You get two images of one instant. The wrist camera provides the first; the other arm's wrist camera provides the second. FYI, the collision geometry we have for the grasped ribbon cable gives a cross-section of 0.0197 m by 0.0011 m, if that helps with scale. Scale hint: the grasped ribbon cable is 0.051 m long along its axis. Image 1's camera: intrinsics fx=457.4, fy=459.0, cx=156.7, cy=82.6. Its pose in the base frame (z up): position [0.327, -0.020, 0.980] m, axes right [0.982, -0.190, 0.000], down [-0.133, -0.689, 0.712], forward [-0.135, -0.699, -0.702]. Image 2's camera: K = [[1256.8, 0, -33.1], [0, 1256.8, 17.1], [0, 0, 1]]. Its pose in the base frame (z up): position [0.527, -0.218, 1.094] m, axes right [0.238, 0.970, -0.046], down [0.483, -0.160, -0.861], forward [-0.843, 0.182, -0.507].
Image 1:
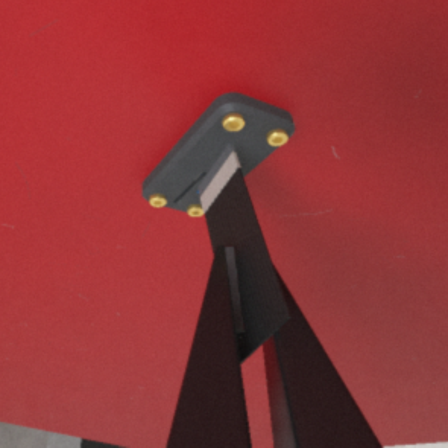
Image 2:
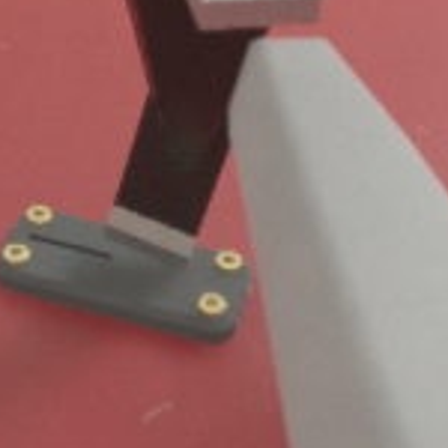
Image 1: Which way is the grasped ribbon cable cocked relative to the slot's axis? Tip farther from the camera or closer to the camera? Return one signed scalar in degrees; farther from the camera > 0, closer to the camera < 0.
10.9

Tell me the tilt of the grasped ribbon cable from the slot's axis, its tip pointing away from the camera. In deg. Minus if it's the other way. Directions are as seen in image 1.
10.9

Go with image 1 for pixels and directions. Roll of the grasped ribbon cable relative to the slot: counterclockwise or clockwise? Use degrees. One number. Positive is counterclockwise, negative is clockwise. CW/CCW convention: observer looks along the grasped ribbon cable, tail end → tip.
1.3

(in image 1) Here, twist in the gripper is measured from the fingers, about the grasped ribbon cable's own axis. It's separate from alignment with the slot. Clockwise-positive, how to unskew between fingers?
-25.0°

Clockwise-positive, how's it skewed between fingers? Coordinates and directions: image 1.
+25.0°

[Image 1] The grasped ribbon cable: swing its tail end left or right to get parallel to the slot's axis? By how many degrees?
left, 6.4°

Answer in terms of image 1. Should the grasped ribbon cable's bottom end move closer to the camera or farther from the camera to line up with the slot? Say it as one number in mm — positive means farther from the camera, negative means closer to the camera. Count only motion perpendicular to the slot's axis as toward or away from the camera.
15.2

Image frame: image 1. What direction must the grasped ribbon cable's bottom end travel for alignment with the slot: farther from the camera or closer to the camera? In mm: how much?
farther, 15.2 mm
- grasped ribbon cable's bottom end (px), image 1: [214, 166]
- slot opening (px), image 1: [189, 188]
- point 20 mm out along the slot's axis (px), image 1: [193, 247]
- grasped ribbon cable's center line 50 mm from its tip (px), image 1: [261, 335]
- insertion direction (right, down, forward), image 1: [0.00, -0.71, 0.70]
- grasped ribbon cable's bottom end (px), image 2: [144, 252]
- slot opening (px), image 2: [70, 245]
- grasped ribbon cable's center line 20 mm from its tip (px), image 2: [166, 187]
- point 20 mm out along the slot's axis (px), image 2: [69, 177]
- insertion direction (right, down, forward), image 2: [0.05, 0.86, 0.51]
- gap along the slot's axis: 2.3 mm
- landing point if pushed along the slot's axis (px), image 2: [144, 259]
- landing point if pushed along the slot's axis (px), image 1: [214, 159]

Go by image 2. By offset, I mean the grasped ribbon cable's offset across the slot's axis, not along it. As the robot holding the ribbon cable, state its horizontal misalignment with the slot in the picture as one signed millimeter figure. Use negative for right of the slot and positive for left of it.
-16.9 mm

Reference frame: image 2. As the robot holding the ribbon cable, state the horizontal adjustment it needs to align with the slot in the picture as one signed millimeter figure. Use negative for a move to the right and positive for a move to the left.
+16.9 mm

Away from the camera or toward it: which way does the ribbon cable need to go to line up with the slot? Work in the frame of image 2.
away
